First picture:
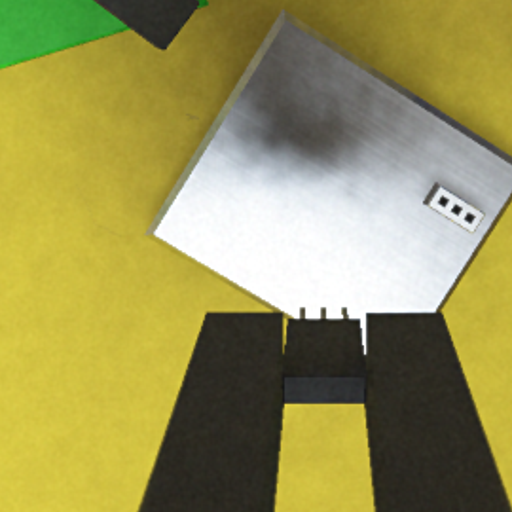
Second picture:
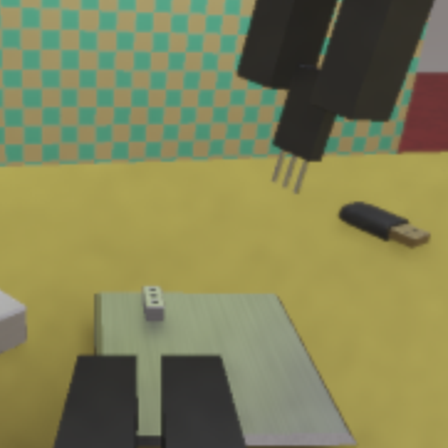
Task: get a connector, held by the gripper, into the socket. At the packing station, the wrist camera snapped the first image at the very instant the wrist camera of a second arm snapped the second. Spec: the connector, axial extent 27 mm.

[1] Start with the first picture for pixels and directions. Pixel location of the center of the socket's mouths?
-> [456, 209]

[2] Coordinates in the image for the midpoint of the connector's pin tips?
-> [323, 310]

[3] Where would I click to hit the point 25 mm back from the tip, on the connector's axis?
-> [324, 381]

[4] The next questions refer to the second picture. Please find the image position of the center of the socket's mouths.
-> [153, 295]

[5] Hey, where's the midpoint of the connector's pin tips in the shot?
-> [284, 187]

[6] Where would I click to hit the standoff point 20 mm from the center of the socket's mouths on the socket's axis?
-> [158, 232]

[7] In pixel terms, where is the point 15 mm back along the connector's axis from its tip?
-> [304, 125]

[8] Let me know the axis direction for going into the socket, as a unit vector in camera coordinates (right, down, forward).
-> [-0.06, 0.89, 0.44]

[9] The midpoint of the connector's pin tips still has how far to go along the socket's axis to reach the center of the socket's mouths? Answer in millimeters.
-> 42 mm

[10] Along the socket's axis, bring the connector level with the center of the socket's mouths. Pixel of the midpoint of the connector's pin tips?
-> [259, 338]

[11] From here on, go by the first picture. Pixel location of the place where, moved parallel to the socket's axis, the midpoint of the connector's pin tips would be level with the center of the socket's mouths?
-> [309, 259]

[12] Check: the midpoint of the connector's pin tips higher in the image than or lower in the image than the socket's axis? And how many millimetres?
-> Lower, 11 mm

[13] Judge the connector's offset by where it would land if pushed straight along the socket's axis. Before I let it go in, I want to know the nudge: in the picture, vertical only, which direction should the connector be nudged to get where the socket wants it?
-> Up

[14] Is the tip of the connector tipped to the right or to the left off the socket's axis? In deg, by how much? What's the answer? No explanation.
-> Right, 4°

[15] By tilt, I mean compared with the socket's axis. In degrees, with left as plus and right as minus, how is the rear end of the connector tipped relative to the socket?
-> +4°

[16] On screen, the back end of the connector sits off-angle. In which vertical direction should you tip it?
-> Up

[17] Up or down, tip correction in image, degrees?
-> Down 8°

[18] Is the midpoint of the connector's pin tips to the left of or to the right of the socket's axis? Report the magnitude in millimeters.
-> Left, 33 mm

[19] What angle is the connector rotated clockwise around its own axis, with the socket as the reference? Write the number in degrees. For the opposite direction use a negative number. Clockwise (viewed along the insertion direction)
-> -32
